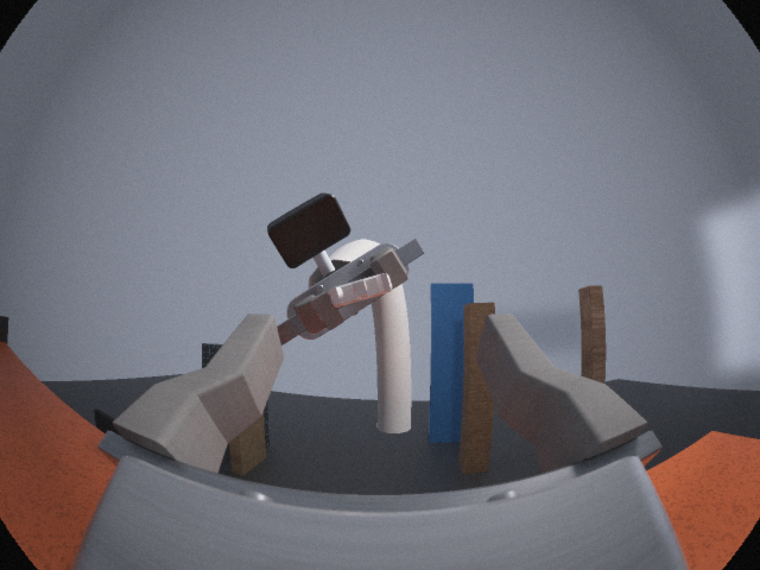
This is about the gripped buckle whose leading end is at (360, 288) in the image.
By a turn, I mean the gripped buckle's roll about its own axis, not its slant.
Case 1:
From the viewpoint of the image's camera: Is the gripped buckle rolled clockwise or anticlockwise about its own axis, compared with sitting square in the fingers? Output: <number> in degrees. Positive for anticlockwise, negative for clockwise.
-17

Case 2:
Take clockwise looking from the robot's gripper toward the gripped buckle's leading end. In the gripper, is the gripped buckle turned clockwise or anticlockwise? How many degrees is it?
17 degrees anticlockwise

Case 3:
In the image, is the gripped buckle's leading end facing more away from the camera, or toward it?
toward

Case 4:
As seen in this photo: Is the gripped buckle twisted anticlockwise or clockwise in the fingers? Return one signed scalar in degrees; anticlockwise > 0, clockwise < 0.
-17

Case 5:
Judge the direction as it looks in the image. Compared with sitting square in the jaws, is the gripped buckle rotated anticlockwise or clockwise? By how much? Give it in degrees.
17 degrees clockwise
